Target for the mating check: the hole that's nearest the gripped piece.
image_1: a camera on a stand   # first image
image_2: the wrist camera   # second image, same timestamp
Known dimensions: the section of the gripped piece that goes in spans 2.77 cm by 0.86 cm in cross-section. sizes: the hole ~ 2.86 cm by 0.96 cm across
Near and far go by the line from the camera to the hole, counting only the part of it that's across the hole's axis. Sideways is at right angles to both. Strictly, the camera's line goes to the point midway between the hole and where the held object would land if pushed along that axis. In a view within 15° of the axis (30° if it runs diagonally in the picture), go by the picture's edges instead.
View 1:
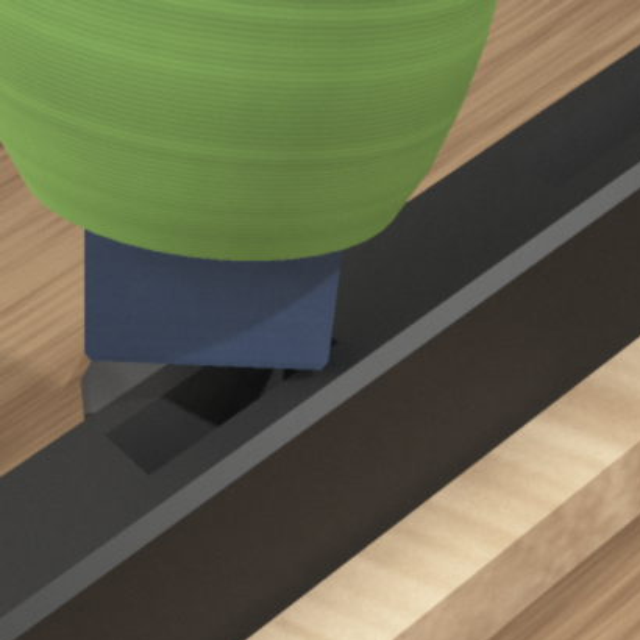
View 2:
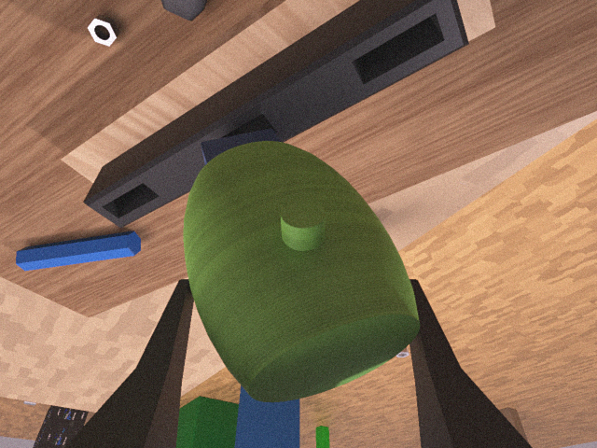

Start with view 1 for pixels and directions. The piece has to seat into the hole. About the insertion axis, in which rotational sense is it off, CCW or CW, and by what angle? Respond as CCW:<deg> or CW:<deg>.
CW:32

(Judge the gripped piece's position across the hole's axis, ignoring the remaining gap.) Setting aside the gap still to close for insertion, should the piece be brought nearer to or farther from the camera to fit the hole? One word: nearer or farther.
nearer

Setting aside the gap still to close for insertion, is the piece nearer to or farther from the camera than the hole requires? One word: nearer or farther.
farther

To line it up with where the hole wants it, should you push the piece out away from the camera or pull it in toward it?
Pull in

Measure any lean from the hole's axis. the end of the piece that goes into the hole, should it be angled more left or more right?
right

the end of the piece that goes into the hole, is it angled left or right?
left
